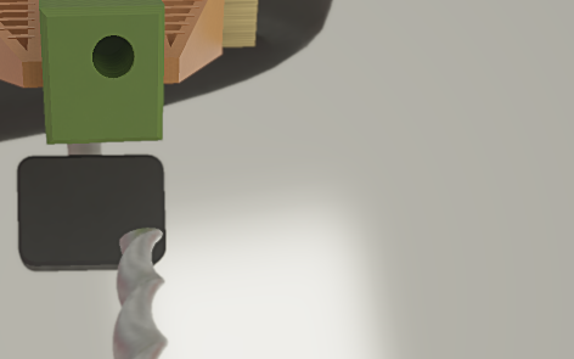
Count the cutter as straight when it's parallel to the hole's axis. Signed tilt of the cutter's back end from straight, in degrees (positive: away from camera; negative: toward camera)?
-4°
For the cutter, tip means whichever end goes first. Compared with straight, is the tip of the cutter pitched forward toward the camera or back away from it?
The tip is pitched back away from the camera.
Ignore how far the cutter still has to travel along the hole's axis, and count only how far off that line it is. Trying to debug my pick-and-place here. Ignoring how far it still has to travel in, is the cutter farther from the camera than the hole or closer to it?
Farther
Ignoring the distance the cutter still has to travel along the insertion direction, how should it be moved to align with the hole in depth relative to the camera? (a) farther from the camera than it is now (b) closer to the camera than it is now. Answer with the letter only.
b
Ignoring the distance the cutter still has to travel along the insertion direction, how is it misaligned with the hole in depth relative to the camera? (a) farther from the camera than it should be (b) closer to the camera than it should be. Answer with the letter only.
a
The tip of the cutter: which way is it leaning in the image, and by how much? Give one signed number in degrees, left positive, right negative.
-5°
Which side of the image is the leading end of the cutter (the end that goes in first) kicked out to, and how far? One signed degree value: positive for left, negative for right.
-5°
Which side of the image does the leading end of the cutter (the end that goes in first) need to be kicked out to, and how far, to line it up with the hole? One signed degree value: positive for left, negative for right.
5°
